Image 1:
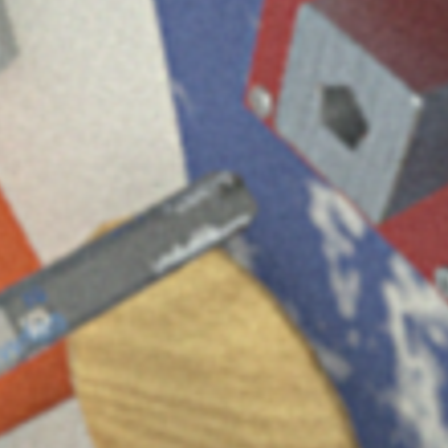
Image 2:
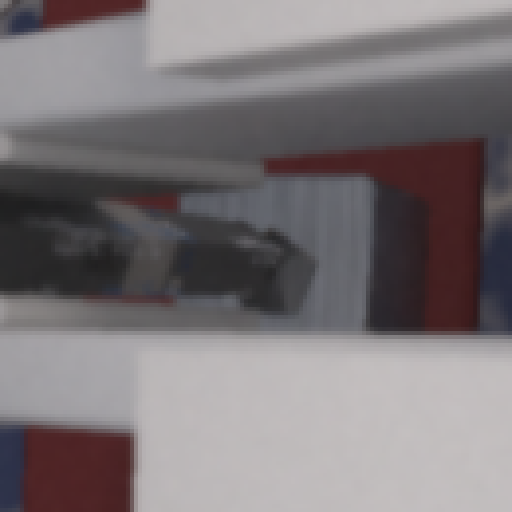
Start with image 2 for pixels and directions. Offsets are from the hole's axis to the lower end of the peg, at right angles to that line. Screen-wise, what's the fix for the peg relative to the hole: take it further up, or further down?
Take it further down on the screen.
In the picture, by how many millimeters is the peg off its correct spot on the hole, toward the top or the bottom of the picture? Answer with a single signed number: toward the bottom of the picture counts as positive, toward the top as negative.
-0.9 mm
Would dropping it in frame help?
Yes
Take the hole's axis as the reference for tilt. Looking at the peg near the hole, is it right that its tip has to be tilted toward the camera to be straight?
Yes
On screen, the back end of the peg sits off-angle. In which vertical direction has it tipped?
Down
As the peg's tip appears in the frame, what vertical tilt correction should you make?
Tip tilted down
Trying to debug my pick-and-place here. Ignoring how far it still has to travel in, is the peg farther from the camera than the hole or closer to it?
Closer
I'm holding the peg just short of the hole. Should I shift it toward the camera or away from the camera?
I should shift it away from the camera.
